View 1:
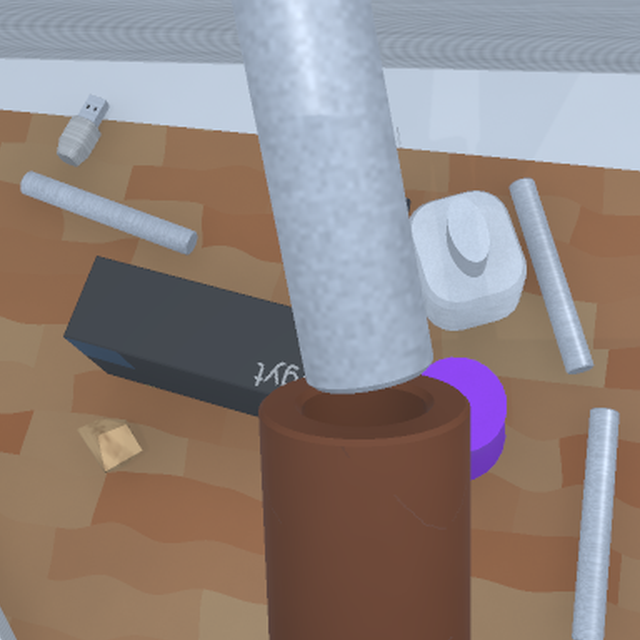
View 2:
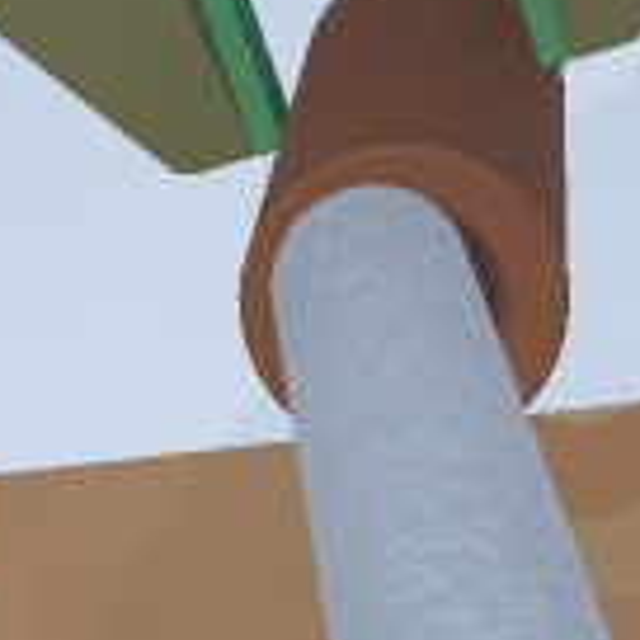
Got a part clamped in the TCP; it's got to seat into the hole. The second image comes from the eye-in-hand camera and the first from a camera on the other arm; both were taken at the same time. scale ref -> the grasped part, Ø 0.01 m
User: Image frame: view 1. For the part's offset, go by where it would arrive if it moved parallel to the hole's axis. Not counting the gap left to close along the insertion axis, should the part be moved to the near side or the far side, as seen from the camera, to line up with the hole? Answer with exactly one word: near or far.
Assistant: far
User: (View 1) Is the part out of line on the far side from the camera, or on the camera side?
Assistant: On the camera side, 3.2 mm.
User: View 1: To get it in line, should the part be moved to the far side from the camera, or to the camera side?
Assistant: To the far side from the camera, 3.2 mm.
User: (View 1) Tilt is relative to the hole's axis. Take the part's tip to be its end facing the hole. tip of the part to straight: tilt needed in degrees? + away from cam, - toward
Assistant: +2.6°
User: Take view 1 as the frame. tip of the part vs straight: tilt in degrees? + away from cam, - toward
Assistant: -2.6°
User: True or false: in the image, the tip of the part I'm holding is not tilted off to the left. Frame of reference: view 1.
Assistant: True
